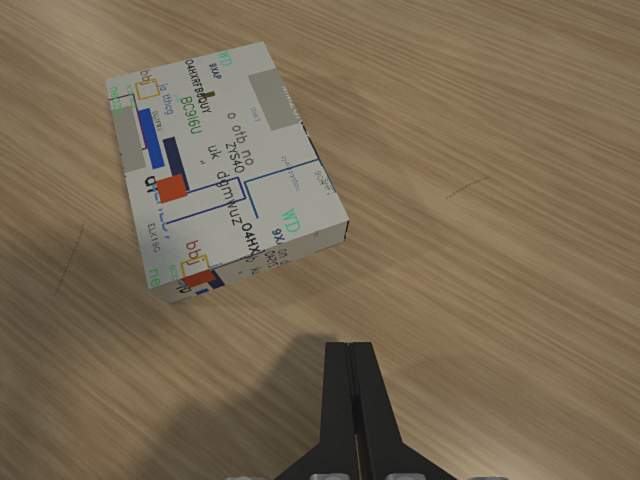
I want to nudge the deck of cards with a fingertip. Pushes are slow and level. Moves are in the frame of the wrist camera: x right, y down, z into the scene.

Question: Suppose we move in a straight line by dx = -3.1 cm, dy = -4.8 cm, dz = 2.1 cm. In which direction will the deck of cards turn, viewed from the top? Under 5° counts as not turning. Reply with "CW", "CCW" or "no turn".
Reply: no turn

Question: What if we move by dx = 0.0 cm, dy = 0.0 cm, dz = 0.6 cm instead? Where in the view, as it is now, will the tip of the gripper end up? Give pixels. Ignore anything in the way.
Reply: [345, 354]

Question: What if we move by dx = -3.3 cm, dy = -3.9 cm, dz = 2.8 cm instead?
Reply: [247, 226]

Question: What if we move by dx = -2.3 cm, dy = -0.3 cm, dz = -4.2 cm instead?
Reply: [222, 432]
